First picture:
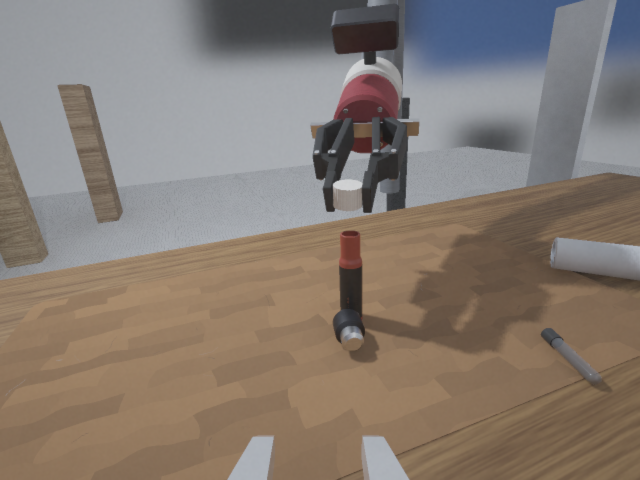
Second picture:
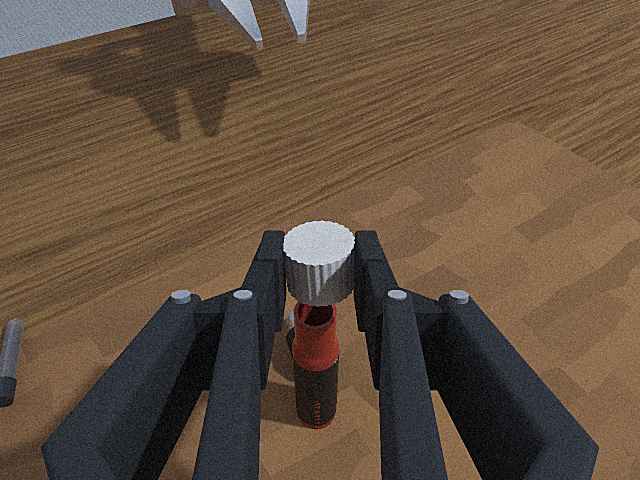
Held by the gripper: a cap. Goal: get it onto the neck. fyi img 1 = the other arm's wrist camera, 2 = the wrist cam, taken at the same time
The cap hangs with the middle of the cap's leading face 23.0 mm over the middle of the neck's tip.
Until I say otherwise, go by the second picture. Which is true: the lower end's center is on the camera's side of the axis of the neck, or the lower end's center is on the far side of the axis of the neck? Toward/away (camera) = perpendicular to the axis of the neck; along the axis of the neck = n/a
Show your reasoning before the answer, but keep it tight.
The second picture: lower end at [321, 282], neck at [315, 311]
The first picture: lower end at [347, 205], neck at [350, 233]
Let g be the gap along the axis, d the offset away from the second picture's camera, and s the offset to the right in the second picture
s ≈ 2.2 mm
In the second picture it looks 9.9 mm out along the axis: 0.6 g + 0.8 d - 0.01 s = 9.9
In the first picture it looks 23.3 mm out along the axis: 0.93 g - 0.35 d + 0.06 s = 23.3
Solving: g = 23.1 mm, d = -4.9 mm
Answer: camera's side
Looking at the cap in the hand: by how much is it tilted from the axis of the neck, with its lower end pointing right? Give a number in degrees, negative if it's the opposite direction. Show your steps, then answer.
Lower end at [321, 282]
10 mm back along its center line: [319, 259]
If it were straight, that would be at [321, 262]
The difference has a component of 1.5 px left
At about 3.0 px/mm, that's 1.5 / 3.0 = 0.5 mm
Its rear end leans asin(0.5 / 10) = 3° that way, so its lower end points right
Answer: +3
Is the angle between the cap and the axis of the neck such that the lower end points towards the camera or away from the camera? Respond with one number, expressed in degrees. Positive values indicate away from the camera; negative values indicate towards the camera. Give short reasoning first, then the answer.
If it were straight, the cap would be seen about 40° from end-on
It's seen about 48° from end-on
Its rear end leans 48 - 40 = 8° away from the camera, so its lower end points towards the camera
Answer: -8
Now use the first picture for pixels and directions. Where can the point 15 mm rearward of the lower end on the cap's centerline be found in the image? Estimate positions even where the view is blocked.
[347, 187]
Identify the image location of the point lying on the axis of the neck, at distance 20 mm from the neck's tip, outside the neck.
[349, 210]
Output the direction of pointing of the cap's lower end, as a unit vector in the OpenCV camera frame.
[0.03, 0.87, 0.49]
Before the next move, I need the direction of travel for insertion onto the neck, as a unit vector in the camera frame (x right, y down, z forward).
[0.05, 0.93, 0.36]
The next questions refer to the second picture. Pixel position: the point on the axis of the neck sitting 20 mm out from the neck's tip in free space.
[314, 277]
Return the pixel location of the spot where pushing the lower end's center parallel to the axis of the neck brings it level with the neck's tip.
[321, 321]
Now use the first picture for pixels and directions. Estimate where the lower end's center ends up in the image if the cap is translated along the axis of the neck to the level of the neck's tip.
[348, 231]
